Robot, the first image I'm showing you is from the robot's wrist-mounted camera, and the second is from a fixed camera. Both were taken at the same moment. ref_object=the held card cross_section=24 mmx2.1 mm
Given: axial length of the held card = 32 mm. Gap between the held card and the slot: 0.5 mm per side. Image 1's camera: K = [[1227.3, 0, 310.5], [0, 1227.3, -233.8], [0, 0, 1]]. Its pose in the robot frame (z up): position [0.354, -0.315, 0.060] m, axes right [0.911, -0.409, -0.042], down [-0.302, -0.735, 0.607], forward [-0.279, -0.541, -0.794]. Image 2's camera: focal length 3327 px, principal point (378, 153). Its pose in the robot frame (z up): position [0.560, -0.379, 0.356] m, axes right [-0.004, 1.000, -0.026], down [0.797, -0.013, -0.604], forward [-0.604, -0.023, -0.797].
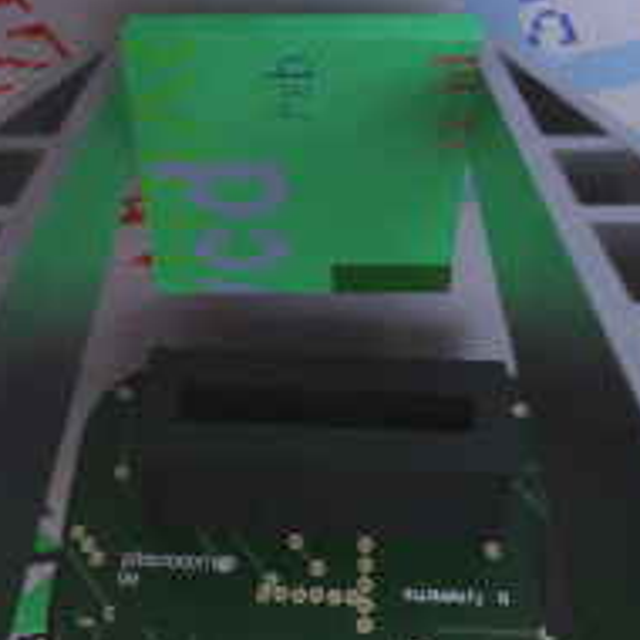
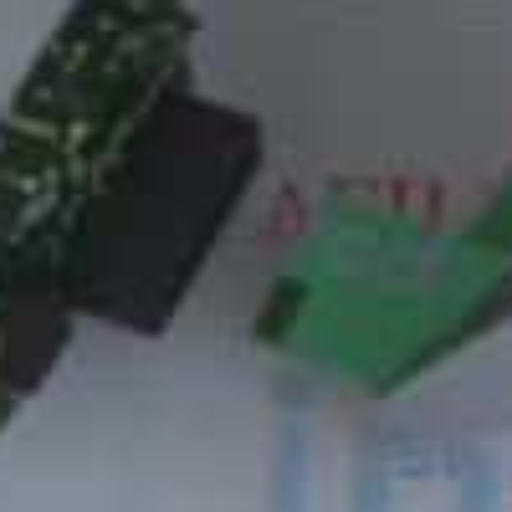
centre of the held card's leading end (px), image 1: (302, 282)
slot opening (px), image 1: (325, 407)
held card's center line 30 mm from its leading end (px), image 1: (300, 44)
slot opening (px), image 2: (210, 228)
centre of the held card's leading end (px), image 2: (288, 264)
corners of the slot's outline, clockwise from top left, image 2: (251, 149), (253, 163), (167, 308), (165, 294)
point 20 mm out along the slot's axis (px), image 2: (351, 278)
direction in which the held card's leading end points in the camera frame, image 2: [-0.91, -0.31, 0.27]
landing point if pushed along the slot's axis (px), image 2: (220, 240)
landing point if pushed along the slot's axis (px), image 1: (303, 343)
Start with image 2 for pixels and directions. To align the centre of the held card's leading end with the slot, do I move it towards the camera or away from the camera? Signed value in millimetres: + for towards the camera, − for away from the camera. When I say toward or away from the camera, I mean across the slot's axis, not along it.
6
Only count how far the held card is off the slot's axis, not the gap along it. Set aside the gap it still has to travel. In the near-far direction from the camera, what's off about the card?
It's too far from the camera.
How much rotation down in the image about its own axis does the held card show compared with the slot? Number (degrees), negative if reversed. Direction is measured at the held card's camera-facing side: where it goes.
2
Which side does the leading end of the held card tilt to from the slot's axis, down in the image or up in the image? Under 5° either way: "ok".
ok
